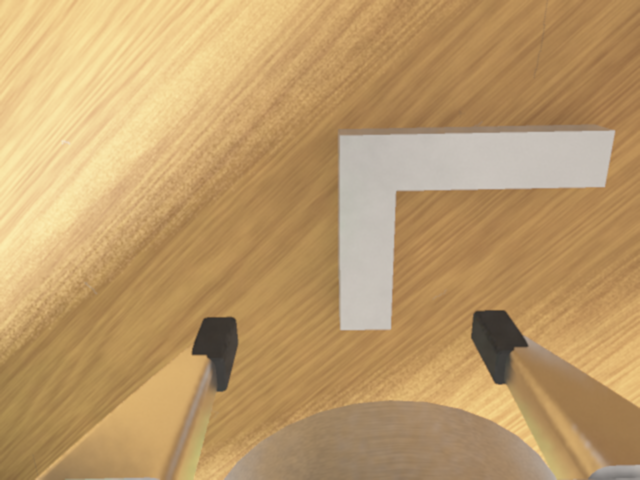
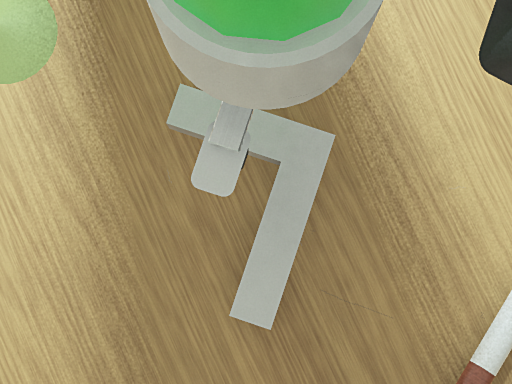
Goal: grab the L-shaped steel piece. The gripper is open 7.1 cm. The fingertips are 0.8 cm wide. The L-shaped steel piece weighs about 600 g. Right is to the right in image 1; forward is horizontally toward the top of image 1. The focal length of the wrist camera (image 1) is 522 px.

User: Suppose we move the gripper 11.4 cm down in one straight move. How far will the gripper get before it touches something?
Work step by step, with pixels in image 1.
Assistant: Path of the gripper's tip: (354, 328) to (338, 212)
Height above the table: 9.9 cm to -1.5 cm
After 9.9 cm, a finger hits the table at (432, 228).
Answer: About 9.9 cm

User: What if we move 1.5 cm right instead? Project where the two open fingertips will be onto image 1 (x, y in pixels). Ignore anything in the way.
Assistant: (285, 331) and (519, 325)

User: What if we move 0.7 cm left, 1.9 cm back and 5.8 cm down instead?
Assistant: (241, 297) and (410, 293)

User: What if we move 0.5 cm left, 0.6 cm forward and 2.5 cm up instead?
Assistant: (203, 360) and (481, 353)

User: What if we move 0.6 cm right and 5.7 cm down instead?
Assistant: (271, 257) and (446, 253)

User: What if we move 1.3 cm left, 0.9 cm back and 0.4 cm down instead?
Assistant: (200, 349) and (424, 343)

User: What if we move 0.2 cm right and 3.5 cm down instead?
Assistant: (257, 281) and (451, 276)

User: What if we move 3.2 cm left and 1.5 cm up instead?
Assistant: (115, 360) and (373, 354)
